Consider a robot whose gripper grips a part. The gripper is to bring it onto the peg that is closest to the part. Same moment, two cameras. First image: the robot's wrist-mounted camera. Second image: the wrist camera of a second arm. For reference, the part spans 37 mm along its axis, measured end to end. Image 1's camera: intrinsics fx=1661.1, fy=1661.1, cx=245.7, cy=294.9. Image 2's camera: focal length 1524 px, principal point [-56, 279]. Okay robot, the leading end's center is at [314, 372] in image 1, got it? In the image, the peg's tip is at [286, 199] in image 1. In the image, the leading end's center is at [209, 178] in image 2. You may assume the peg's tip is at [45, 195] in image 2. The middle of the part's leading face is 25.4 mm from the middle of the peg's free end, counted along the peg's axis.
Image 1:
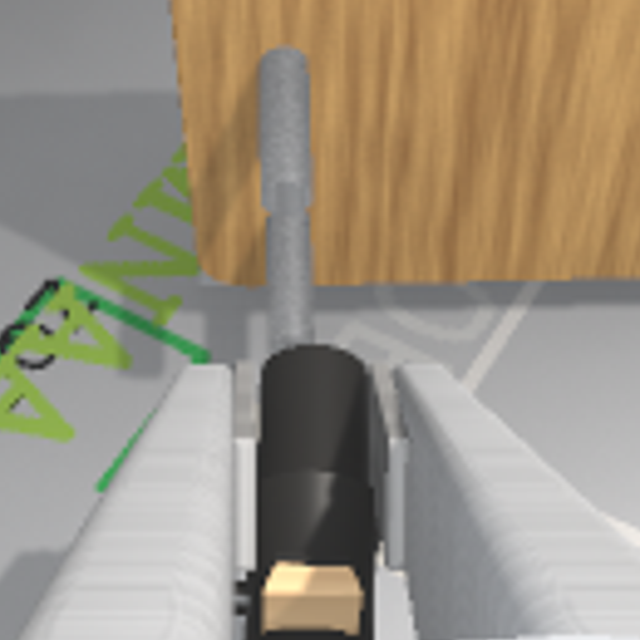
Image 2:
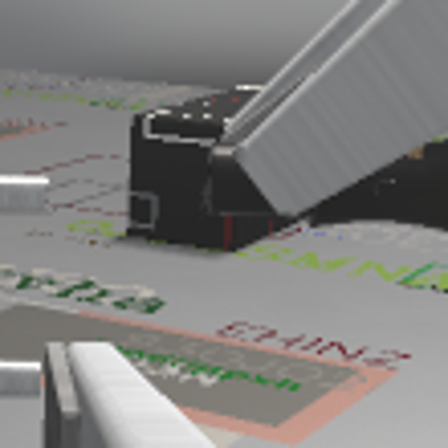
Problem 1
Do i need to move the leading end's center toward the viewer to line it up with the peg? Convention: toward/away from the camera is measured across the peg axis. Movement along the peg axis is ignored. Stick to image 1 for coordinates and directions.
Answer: no

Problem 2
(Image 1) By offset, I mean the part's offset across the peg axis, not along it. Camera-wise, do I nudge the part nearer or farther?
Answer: farther

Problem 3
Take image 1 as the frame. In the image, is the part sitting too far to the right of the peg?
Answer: Yes

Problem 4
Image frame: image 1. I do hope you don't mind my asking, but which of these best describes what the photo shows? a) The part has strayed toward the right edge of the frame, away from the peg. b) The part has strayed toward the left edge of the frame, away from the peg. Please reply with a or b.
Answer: a

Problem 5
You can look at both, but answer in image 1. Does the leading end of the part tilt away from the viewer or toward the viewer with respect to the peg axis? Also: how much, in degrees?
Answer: 0°

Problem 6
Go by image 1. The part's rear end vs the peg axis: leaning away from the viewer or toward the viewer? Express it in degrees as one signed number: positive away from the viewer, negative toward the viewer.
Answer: 0
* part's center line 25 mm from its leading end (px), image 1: [309, 593]
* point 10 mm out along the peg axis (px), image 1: [287, 269]
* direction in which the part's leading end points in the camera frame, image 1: [0.04, -0.81, 0.59]
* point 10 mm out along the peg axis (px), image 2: [110, 196]
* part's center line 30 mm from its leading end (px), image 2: [405, 184]
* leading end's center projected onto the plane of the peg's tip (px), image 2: [46, 175]
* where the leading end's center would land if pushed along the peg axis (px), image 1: [308, 183]

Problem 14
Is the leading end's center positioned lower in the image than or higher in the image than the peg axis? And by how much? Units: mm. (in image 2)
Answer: higher, 3.1 mm
